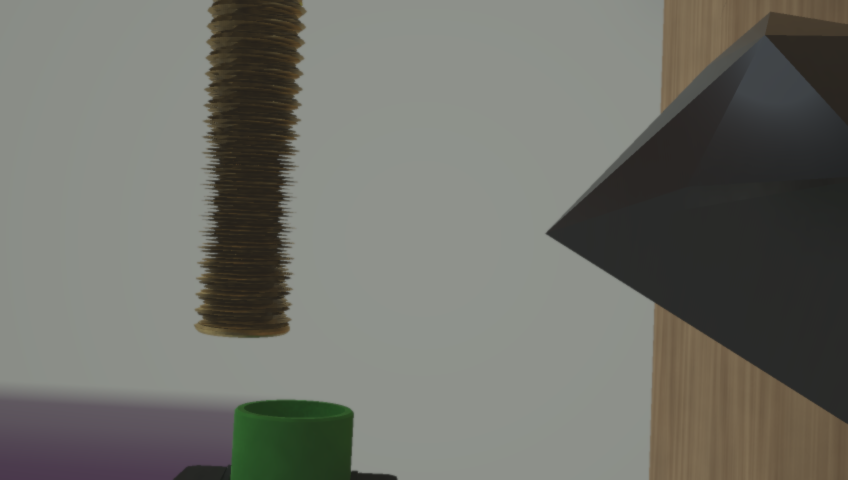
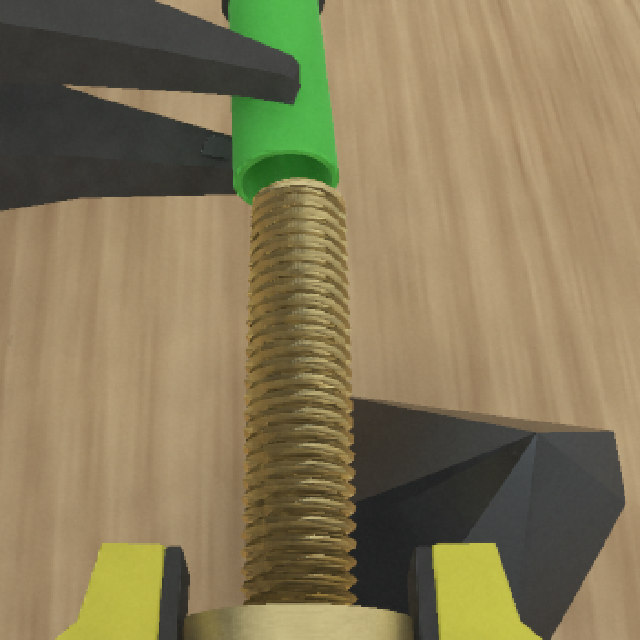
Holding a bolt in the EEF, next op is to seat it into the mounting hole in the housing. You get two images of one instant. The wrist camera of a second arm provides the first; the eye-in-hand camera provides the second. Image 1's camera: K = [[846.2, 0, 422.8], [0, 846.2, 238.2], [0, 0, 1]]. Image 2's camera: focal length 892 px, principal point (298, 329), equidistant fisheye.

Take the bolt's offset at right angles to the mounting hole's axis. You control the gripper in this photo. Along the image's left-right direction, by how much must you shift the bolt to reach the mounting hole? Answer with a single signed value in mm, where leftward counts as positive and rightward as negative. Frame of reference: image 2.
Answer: +1.7 mm
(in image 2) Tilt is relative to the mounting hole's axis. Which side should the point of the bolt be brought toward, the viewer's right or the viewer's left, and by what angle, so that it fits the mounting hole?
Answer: The viewer's left, 3.9°
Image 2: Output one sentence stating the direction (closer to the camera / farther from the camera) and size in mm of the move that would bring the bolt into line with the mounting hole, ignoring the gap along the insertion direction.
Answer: Move it 9.4 mm farther from the camera.
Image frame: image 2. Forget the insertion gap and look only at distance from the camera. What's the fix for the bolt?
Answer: Move it away from the camera.
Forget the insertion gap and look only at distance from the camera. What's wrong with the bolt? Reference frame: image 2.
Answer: Too close to the camera.
